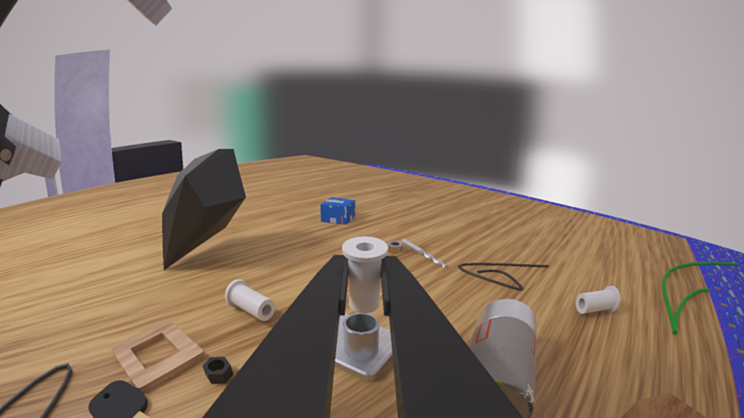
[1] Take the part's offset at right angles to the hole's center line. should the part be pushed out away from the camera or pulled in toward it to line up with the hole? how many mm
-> pushed out away from the camera, 2.5 mm
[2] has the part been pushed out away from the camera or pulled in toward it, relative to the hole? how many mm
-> pulled in toward the camera, 2.5 mm
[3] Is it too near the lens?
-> Yes
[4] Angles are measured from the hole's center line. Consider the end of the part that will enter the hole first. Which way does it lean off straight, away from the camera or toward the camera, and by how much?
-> Away from the camera, 4°
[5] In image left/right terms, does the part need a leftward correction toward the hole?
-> Yes
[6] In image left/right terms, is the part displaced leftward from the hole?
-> No
